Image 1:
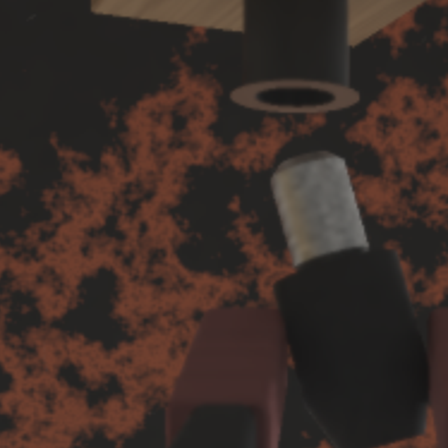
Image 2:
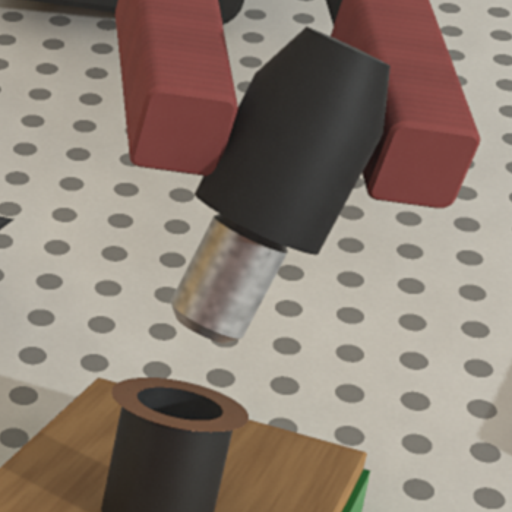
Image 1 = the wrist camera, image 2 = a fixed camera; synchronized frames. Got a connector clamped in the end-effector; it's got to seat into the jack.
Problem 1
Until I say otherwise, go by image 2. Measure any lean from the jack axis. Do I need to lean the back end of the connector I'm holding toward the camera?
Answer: Yes.
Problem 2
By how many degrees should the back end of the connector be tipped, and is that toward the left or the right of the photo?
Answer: 15°, toward the left.
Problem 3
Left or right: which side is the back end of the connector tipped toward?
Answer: Right
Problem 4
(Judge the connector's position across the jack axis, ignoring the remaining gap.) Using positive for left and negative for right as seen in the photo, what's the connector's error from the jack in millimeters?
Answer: -0.6 mm
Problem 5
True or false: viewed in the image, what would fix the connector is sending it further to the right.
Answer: False
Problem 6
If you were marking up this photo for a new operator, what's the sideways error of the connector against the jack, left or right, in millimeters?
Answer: Right, 0.6 mm
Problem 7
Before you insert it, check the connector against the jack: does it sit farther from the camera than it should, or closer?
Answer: Farther
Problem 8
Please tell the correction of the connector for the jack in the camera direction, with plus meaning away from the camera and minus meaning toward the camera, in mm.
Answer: -2.7 mm
